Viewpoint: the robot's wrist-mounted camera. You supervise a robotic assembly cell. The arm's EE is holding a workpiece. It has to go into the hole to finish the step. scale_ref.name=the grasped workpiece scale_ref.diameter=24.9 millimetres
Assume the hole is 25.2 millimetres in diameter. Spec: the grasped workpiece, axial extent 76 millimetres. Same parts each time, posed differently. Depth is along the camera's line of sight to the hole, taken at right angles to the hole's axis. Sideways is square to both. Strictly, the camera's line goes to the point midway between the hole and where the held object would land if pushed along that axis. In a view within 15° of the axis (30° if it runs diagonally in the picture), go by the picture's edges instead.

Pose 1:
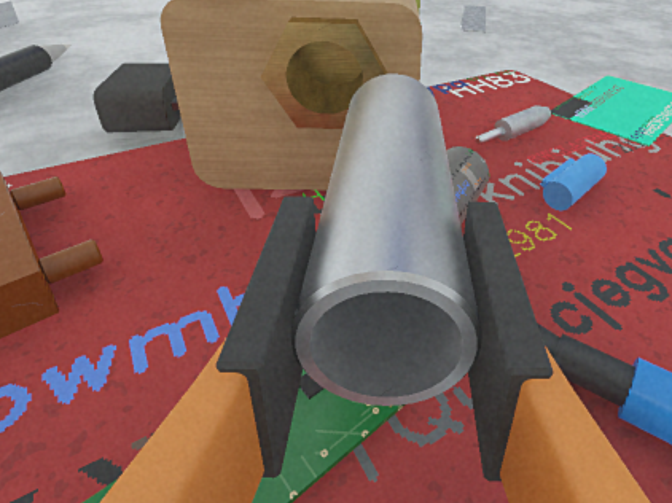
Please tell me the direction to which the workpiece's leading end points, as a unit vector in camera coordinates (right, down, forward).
[0.00, -0.48, 0.88]

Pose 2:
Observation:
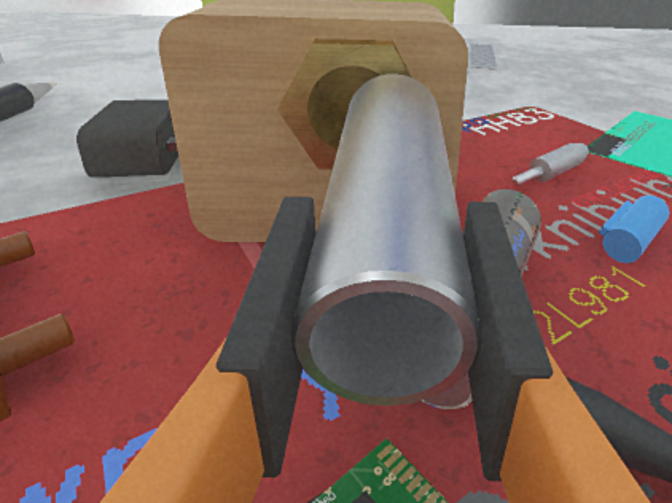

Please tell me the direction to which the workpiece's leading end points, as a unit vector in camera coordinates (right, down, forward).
[0.00, -0.48, 0.88]

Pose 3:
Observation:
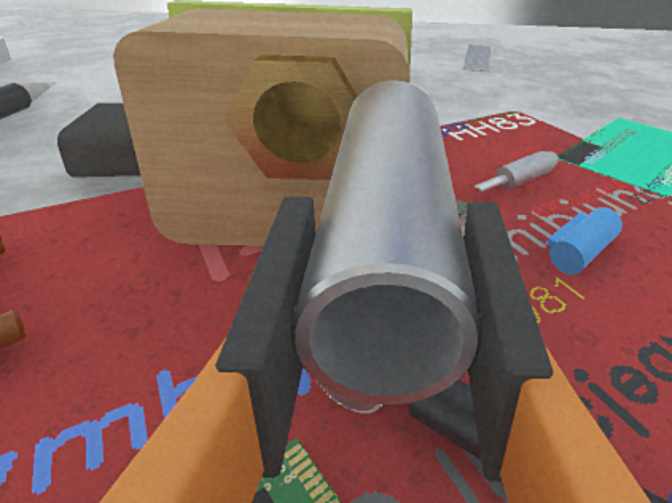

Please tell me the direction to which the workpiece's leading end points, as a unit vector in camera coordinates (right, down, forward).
[-0.01, -0.45, 0.89]

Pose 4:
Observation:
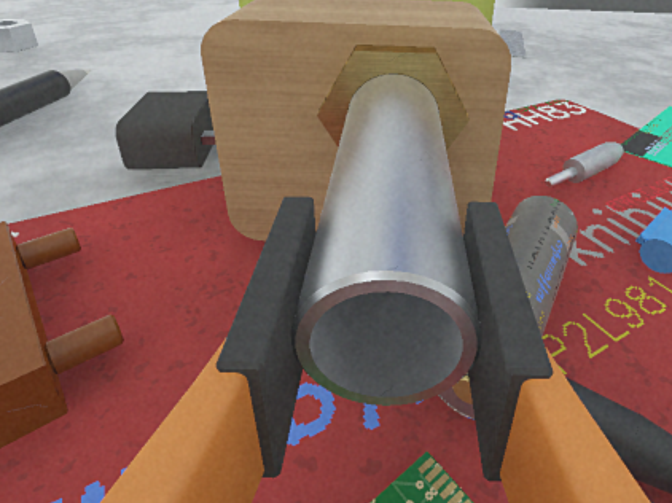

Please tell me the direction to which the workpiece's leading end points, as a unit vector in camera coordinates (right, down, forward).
[0.00, -0.48, 0.88]

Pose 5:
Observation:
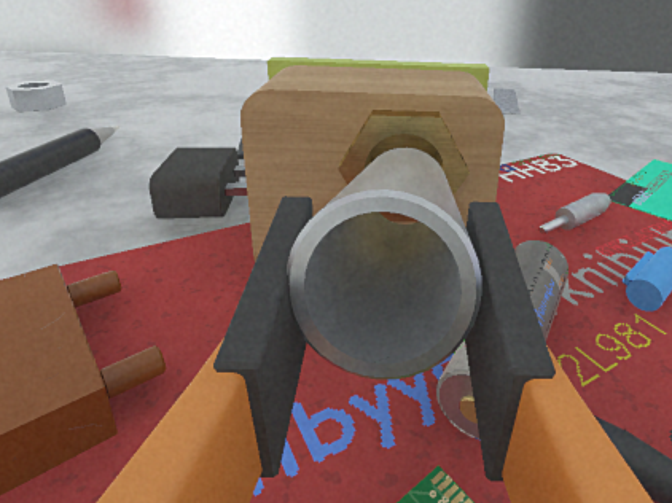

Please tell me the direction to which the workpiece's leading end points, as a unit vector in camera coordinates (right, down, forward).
[0.04, -0.11, 0.99]

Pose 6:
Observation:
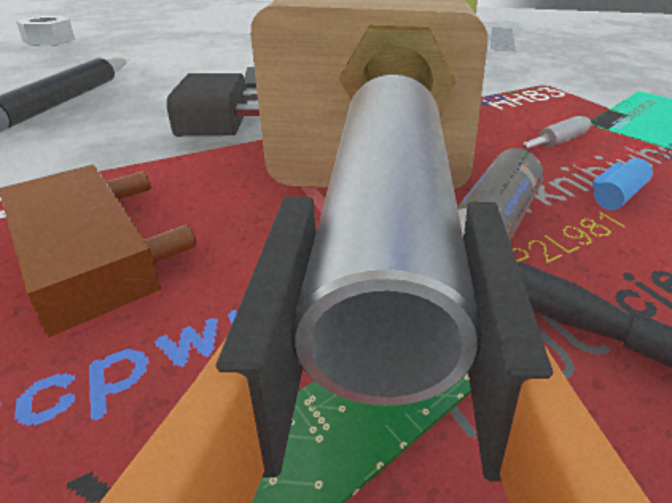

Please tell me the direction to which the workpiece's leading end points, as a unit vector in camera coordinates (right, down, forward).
[0.00, -0.48, 0.88]

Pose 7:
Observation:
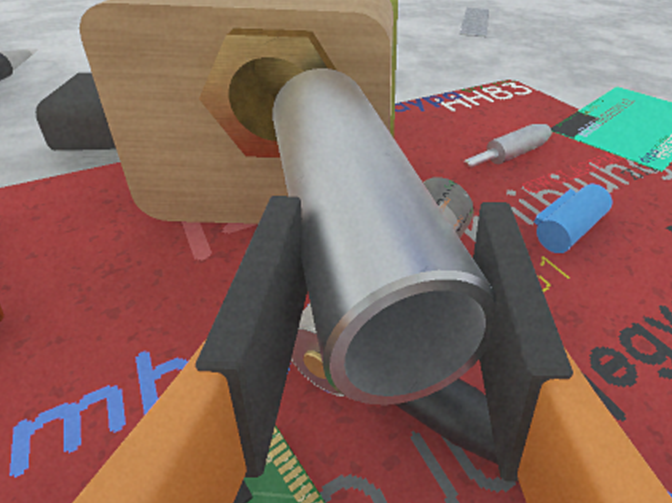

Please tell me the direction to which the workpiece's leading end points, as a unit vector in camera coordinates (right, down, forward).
[-0.31, -0.49, 0.81]

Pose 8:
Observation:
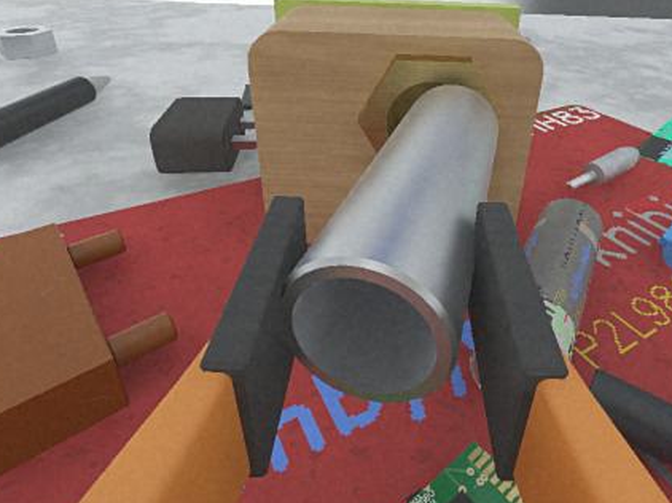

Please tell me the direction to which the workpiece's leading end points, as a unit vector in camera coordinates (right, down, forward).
[0.25, -0.43, 0.87]
